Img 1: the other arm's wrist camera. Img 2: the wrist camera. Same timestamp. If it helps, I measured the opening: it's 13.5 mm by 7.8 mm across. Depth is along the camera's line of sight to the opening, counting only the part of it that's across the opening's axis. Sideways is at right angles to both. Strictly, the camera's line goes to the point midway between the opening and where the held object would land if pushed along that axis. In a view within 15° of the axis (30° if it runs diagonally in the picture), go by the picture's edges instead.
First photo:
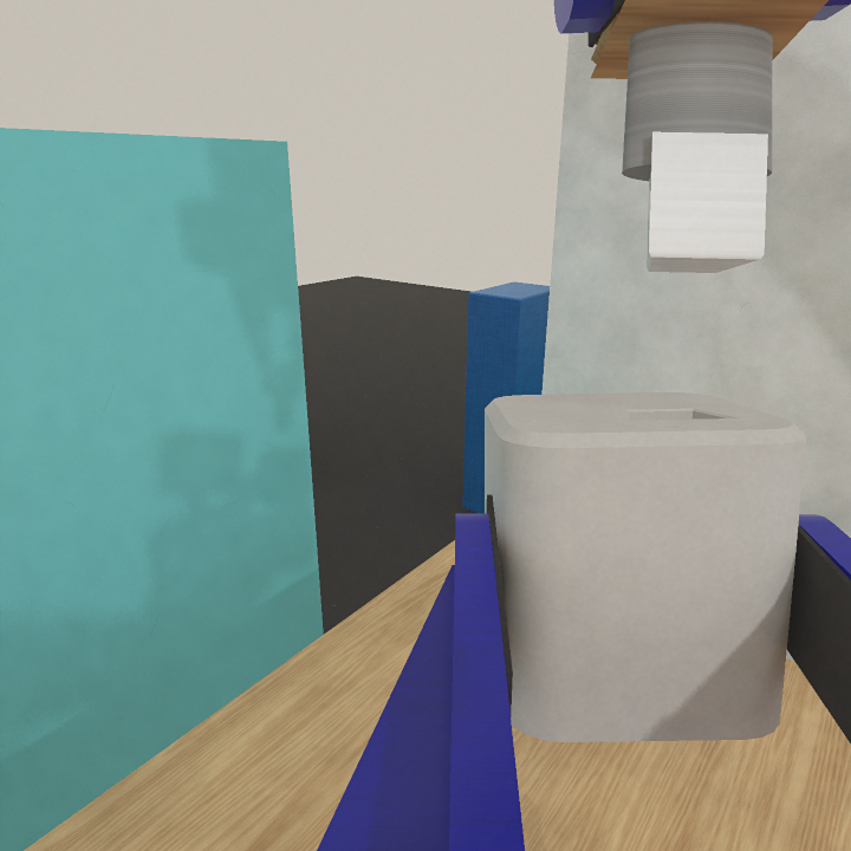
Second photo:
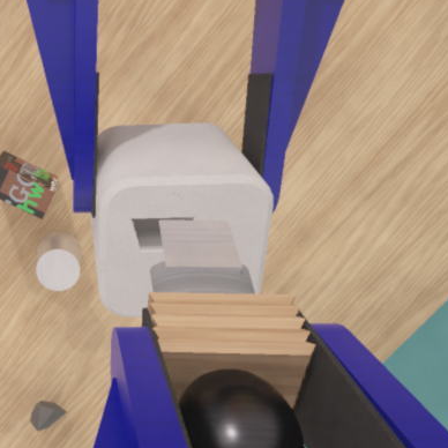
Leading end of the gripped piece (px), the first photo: x=693, y=265
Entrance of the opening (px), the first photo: x=671, y=413
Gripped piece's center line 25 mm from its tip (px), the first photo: x=700, y=44
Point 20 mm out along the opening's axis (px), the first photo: x=679, y=259
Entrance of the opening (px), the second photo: x=162, y=234
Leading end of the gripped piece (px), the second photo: x=190, y=234
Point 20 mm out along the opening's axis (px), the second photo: x=178, y=282
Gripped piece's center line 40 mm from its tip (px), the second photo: x=230, y=414
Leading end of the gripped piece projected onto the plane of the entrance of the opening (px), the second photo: x=173, y=195
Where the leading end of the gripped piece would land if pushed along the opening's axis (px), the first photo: x=684, y=427

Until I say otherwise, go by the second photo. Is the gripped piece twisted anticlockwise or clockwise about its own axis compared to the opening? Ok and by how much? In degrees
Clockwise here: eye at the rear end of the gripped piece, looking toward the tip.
Clockwise, 0.6°

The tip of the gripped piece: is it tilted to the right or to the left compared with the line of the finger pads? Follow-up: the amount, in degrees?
Right, 3.6°

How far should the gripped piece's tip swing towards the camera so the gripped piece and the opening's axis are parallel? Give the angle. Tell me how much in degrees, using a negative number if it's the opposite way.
-8.4

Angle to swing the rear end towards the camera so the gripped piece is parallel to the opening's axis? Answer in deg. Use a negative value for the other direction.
+8.4

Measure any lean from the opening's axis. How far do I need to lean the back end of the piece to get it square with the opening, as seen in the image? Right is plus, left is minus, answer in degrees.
6.2°

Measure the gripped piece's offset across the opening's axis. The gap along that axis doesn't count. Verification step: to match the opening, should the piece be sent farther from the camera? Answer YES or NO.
YES

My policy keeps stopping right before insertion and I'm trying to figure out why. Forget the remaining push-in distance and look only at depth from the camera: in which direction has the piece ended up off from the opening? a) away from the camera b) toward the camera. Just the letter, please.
b

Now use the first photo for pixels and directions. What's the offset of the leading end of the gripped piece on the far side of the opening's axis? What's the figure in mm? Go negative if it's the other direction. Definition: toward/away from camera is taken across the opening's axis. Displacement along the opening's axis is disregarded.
-9.5

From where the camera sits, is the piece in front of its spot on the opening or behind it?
in front
